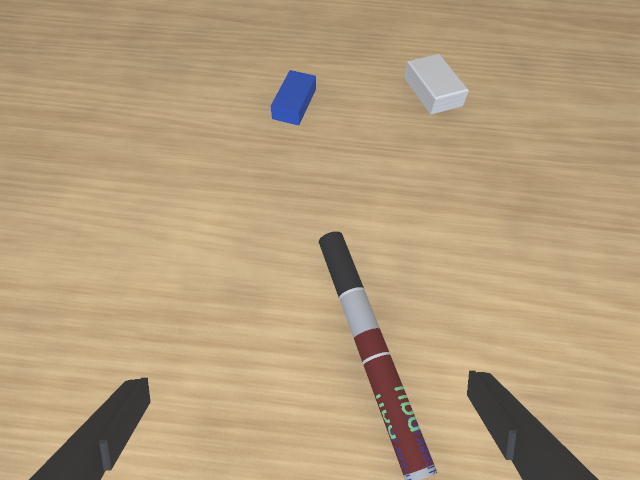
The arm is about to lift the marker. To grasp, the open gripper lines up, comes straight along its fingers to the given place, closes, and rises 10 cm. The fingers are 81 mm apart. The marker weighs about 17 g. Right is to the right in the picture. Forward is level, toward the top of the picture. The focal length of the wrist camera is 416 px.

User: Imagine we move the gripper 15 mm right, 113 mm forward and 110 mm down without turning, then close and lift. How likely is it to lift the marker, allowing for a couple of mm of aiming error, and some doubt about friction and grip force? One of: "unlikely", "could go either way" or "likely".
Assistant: unlikely

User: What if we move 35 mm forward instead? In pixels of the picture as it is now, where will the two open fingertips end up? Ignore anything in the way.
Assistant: (174, 266) and (446, 263)

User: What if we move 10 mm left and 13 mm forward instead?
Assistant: (123, 338) and (423, 332)

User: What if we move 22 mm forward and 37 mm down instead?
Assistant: (197, 346) and (423, 342)

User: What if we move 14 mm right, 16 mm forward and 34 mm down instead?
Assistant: (234, 359) and (467, 355)
